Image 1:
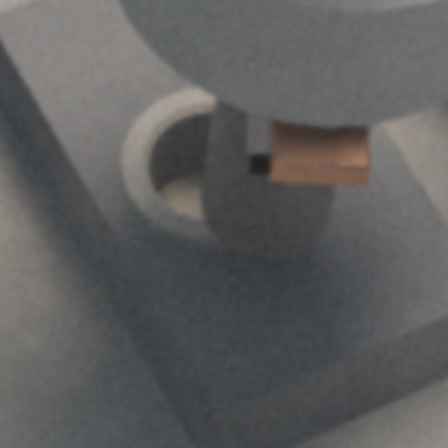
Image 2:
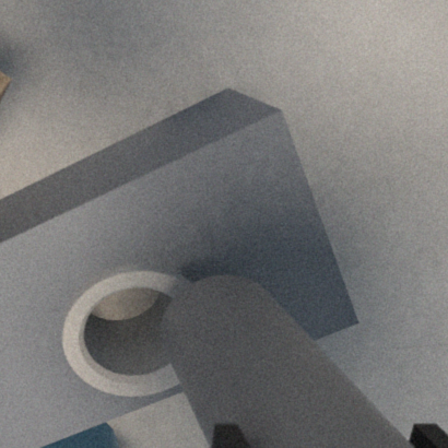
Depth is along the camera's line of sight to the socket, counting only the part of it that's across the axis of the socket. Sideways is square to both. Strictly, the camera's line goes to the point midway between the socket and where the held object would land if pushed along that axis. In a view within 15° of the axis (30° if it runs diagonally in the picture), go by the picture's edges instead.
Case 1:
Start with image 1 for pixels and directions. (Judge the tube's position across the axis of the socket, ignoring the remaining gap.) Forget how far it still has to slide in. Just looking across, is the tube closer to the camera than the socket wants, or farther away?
closer
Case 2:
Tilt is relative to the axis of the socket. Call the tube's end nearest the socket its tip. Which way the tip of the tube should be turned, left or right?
It should be turned to the right.
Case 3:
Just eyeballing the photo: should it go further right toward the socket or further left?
It should go further left.
